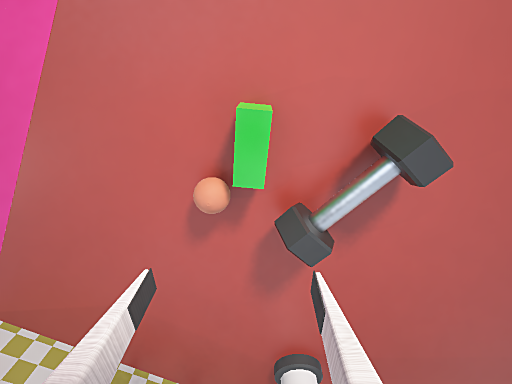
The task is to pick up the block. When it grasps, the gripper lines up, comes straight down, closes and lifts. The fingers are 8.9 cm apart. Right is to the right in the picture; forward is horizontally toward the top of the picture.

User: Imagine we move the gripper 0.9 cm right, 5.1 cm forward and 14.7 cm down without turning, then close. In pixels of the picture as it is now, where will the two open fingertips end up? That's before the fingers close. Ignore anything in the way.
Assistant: (212, 131) and (299, 131)

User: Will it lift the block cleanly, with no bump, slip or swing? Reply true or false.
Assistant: true
